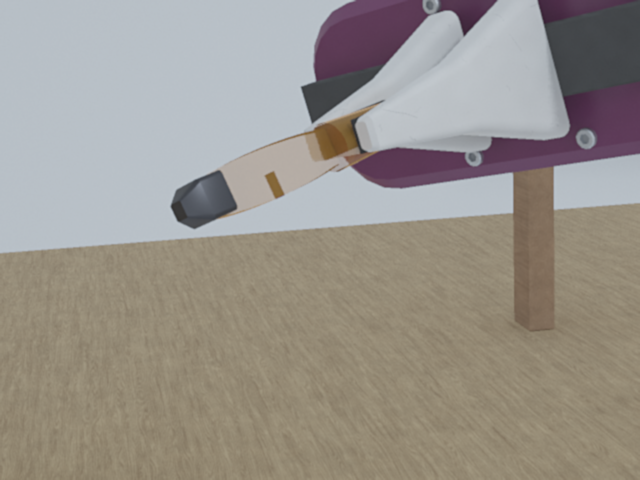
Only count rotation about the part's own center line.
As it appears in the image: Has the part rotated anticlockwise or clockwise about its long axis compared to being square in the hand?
Anticlockwise
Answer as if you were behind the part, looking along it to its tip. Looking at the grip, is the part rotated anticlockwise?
No
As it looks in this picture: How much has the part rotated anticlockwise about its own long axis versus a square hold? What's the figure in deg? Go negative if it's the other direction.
+11
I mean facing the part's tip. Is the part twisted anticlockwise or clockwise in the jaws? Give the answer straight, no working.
Anticlockwise
